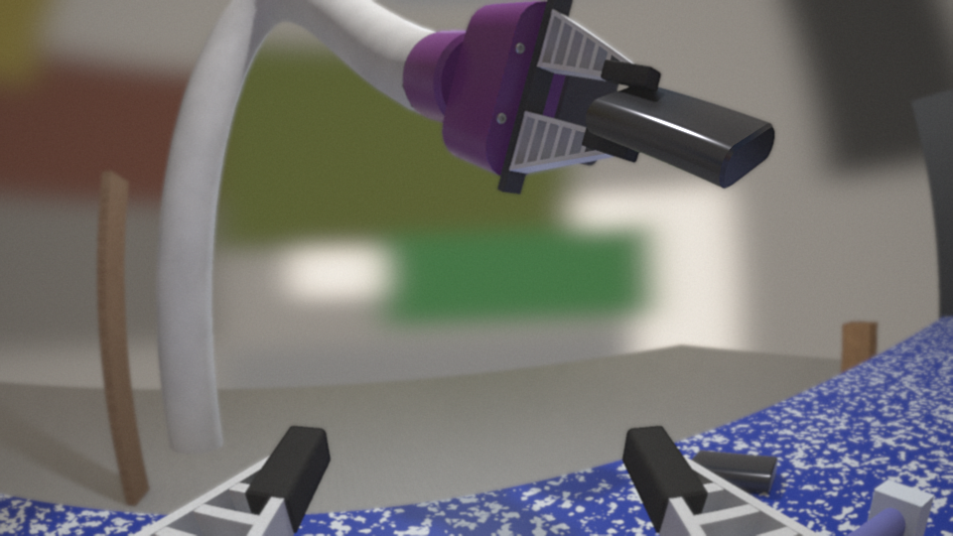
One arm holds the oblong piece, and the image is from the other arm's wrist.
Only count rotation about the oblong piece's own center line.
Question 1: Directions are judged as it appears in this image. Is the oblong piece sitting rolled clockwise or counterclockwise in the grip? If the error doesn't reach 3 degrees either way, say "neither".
counterclockwise
